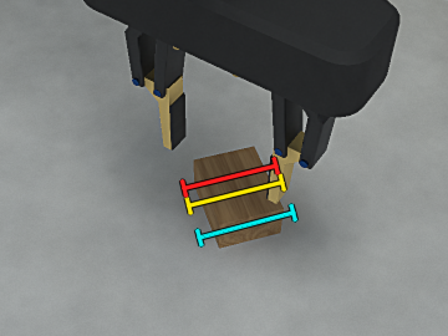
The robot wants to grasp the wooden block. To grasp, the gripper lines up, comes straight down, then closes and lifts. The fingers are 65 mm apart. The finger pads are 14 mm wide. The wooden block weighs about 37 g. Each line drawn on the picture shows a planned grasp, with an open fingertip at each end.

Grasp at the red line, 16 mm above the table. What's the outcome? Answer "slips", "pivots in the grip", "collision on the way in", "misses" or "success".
success
